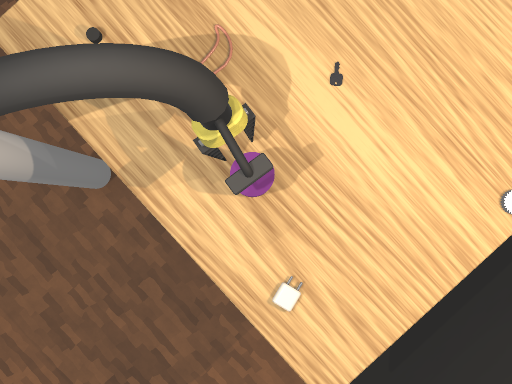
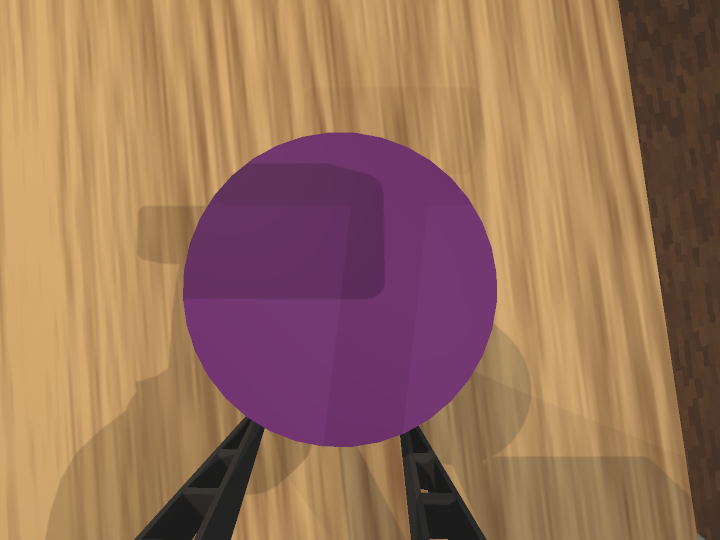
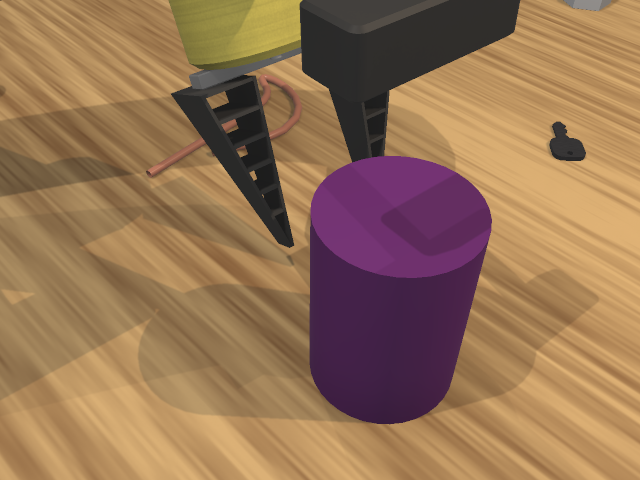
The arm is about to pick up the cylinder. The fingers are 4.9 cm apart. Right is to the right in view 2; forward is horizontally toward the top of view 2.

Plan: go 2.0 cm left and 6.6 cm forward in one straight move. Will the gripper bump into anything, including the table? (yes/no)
yes
